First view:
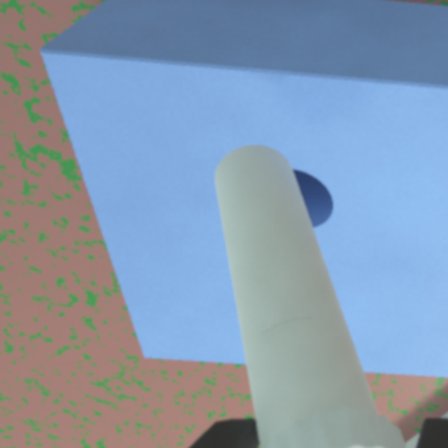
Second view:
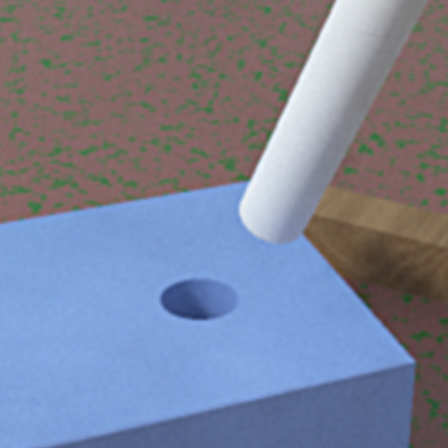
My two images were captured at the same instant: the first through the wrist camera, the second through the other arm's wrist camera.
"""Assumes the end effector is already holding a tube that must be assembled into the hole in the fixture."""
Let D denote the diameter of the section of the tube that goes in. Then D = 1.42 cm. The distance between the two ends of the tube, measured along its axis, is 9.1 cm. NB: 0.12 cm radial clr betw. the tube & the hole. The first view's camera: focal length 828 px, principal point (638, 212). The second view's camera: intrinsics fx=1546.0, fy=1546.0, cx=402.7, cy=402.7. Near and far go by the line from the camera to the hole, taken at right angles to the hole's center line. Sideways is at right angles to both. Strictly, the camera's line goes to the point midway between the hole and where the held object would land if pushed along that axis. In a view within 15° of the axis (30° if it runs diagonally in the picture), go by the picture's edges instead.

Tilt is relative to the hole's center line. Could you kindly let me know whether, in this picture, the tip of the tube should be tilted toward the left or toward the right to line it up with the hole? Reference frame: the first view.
The tip should be tilted toward the right.
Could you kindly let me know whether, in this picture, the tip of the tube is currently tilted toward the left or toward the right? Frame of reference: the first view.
The tip is tilted toward the left.
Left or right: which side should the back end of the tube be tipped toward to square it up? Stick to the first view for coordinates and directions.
Left
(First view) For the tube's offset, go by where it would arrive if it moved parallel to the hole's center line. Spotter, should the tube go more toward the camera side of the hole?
No
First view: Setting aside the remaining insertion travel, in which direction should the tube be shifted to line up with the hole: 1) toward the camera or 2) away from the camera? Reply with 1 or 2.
2
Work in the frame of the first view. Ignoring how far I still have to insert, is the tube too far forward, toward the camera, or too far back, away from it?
It's too far forward.
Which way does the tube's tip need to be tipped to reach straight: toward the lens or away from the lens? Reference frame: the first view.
Toward the lens, by 21°.
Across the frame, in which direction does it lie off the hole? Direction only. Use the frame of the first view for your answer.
left
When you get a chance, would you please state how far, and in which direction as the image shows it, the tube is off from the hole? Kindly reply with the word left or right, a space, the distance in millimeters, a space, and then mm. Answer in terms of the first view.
left 9.4 mm
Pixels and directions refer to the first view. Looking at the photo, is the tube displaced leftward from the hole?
Yes
